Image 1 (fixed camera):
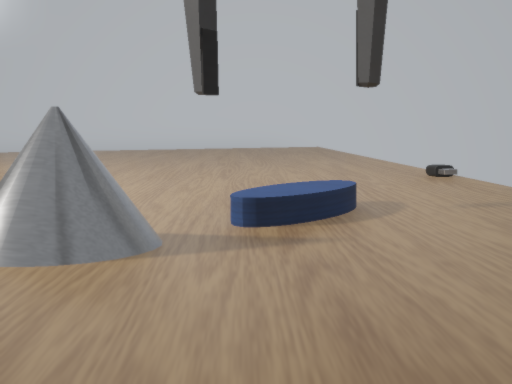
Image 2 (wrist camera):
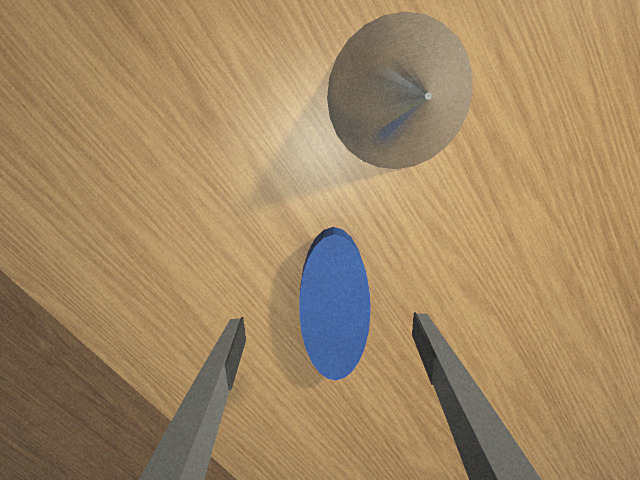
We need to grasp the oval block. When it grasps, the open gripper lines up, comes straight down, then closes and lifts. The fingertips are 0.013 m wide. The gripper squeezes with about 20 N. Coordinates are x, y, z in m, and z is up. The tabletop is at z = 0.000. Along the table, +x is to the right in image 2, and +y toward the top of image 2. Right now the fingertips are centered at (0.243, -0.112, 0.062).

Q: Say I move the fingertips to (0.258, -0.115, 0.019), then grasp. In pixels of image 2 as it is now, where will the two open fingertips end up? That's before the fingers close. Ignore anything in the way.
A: (283, 288) and (419, 284)

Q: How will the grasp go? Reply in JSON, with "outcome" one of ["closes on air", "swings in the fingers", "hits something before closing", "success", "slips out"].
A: {"outcome": "closes on air"}

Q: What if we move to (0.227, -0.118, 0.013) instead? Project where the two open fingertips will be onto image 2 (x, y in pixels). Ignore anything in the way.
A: (234, 287) and (366, 284)

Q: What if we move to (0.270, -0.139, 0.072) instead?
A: (299, 387) and (467, 383)

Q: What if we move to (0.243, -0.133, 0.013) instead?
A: (261, 309) and (390, 306)

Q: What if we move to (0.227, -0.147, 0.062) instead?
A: (219, 383) and (375, 379)

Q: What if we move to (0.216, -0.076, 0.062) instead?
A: (176, 260) and (358, 255)

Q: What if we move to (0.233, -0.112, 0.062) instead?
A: (223, 328) and (390, 323)

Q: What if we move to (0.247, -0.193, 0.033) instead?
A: (268, 406) and (394, 403)
